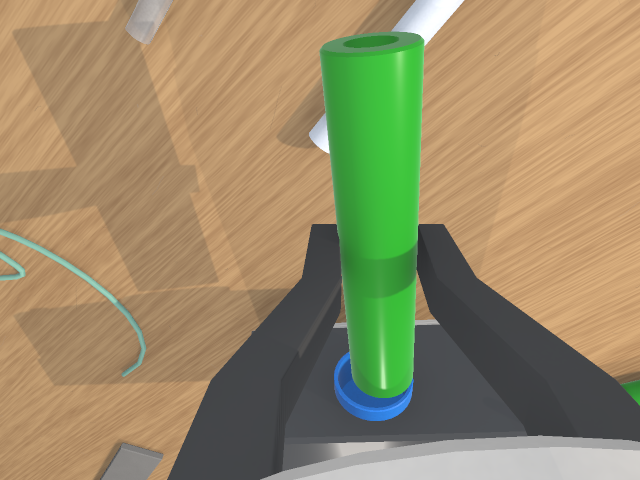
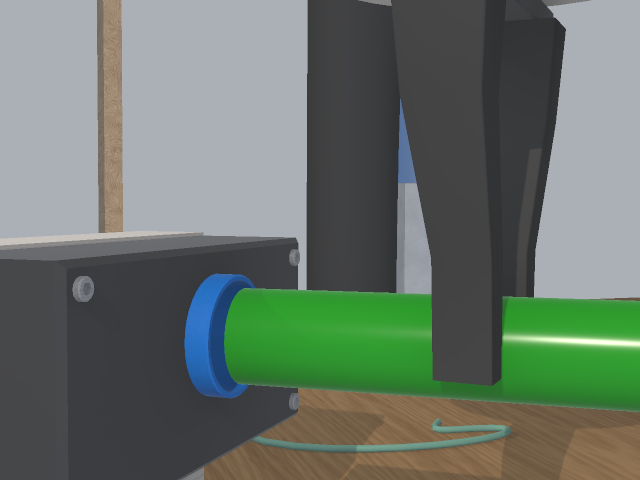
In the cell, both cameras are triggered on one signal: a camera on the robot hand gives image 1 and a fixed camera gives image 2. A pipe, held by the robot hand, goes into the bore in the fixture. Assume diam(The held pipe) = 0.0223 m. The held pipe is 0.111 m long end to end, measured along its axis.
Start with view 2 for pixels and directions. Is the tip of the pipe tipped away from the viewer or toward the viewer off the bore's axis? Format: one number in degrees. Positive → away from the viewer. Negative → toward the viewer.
-3

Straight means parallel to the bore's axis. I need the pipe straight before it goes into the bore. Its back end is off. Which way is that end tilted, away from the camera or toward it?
Away from the camera.

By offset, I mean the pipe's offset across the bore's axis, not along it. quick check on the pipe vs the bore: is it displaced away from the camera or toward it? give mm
toward the camera, 3 mm

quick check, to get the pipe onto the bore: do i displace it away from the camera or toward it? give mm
away from the camera, 3 mm

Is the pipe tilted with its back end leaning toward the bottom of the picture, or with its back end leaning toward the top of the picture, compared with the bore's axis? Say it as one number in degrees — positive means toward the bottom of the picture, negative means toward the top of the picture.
-1
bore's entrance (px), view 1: (373, 375)
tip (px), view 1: (382, 371)
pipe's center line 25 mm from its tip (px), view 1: (380, 323)
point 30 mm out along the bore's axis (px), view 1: (375, 318)
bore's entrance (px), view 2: (237, 336)
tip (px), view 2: (244, 335)
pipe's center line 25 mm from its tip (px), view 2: (347, 341)
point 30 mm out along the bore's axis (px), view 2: (356, 344)
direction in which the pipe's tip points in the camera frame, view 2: [-0.95, -0.01, 0.31]
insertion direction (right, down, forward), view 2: [-0.93, -0.02, 0.37]
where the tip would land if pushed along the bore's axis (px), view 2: (231, 335)
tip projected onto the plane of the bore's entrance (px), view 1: (381, 377)

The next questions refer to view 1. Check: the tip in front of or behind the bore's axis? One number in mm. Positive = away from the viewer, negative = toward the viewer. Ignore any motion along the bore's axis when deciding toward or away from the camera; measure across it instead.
0

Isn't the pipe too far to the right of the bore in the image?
Yes
